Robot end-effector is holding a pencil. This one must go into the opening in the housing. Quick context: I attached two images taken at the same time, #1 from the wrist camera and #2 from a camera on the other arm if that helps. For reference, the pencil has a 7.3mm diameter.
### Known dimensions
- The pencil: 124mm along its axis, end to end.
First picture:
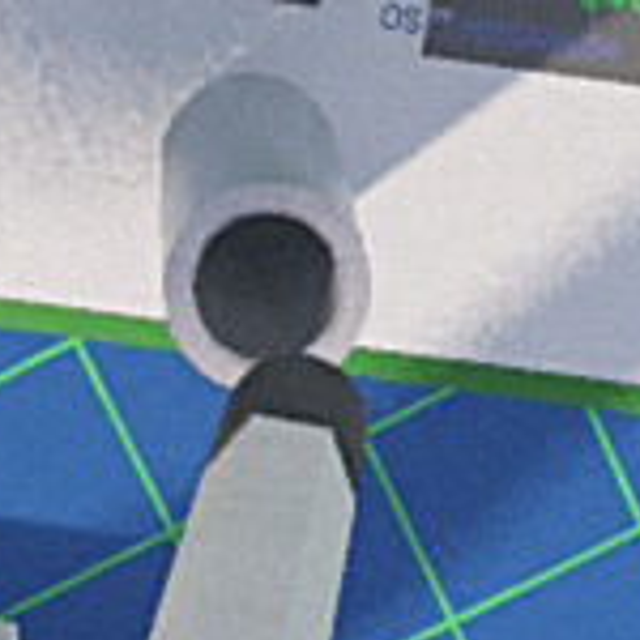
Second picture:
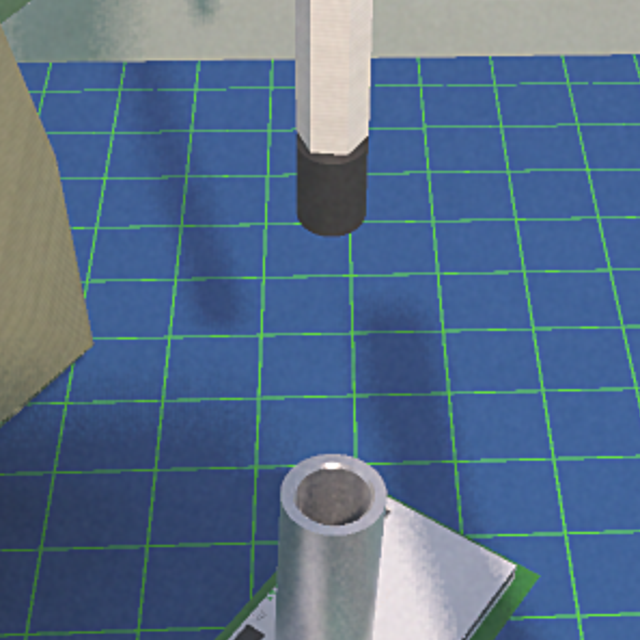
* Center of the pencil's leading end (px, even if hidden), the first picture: [296, 419]
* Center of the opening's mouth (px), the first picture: [267, 289]
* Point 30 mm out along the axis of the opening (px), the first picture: [284, 412]
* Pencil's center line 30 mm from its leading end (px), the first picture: [250, 599]
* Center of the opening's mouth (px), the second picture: [333, 493]
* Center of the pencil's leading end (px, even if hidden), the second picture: [331, 218]
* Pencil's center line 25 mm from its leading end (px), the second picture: [333, 34]
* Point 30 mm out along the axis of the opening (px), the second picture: [347, 310]
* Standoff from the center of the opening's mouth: 42 mm
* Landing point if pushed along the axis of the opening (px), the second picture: [314, 485]
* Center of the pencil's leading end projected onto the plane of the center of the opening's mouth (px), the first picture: [269, 245]
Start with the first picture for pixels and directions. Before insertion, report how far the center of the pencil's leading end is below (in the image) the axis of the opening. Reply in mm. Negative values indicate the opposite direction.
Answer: -3
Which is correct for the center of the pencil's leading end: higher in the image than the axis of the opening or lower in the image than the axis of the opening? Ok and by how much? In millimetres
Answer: Higher, 3 mm
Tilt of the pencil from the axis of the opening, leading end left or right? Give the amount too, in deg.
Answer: Right, 6°
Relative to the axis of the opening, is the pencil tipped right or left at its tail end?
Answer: Left
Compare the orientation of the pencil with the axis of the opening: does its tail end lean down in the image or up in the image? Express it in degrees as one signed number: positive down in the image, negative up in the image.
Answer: 0
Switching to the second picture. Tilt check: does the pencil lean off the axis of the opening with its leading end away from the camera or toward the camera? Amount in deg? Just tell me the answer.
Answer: Away, 6°
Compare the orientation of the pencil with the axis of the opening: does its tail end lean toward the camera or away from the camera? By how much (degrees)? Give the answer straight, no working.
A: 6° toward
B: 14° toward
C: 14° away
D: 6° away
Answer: A
